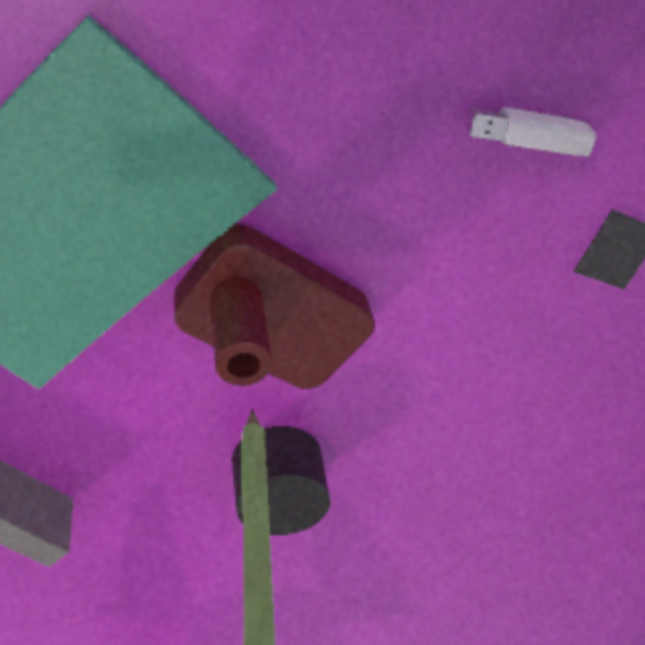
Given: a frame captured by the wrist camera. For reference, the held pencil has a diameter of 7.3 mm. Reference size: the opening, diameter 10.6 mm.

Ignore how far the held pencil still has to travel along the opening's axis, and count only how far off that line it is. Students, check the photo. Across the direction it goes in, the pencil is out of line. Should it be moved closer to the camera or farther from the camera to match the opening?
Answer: Closer
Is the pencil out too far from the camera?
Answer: Yes
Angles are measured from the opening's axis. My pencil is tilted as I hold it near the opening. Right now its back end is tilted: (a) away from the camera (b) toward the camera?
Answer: b
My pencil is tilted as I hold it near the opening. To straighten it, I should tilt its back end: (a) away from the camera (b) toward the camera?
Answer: a
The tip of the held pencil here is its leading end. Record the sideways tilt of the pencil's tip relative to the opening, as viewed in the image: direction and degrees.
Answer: Right, 2.4°
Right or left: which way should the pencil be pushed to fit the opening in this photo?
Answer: It should be pushed to the left.
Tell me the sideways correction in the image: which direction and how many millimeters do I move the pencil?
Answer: Left, 1.0 mm
